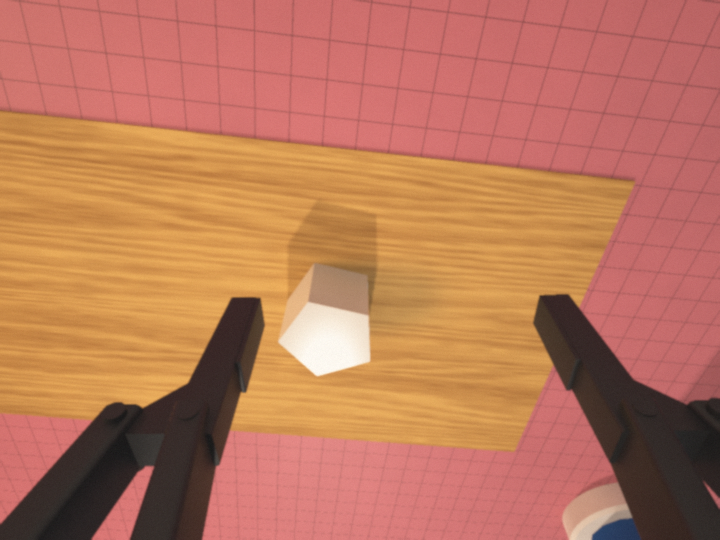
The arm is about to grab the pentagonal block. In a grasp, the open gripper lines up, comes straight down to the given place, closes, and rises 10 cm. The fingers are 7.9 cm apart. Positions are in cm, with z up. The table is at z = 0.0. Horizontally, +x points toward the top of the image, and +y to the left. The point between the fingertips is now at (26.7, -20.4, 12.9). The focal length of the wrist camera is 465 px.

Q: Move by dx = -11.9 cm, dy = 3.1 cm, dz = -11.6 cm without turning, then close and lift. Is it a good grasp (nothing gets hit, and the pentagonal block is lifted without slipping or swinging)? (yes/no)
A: no

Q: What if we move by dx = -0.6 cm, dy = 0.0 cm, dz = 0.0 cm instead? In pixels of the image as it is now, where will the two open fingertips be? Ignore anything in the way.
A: (265, 327) and (531, 324)

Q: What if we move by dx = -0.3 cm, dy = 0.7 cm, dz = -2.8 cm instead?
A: (258, 269) and (488, 267)
